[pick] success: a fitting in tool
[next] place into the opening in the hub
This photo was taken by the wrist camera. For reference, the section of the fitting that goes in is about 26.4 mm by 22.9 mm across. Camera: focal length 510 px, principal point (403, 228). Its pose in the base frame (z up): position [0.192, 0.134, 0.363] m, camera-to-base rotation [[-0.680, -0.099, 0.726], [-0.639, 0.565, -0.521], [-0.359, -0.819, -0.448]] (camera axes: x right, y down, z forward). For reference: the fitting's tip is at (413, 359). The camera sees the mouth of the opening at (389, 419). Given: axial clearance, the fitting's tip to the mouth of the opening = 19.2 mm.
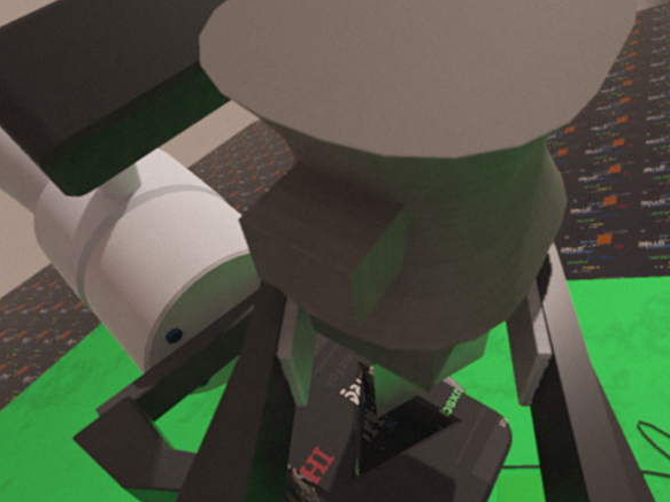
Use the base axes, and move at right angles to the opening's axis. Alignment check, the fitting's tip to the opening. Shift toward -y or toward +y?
+y
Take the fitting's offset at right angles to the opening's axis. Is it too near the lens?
No
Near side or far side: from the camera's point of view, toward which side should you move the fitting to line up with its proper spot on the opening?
Near side
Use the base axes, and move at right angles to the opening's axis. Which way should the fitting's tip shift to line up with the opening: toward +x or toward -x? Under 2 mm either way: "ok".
ok
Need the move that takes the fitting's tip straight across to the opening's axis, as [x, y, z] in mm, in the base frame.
[0.7, 7.8, 0.4]
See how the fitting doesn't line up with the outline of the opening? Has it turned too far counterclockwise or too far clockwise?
counterclockwise
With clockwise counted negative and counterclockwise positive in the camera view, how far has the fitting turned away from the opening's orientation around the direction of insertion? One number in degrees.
+2°
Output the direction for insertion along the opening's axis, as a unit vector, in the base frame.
[0.47, 0.00, -0.88]
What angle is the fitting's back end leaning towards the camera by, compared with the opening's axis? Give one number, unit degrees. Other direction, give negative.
2
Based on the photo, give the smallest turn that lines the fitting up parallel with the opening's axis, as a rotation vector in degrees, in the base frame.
[1, 1, 1]
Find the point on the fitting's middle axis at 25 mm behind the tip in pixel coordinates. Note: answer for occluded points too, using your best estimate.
(416, 297)
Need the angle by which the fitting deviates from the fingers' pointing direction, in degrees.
88
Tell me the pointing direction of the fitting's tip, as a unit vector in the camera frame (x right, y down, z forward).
[-0.01, 0.65, 0.76]
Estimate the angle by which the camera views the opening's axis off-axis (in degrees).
22
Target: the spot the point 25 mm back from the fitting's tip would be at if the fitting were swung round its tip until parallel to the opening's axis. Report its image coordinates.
(415, 293)
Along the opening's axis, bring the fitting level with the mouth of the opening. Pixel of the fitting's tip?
(412, 397)
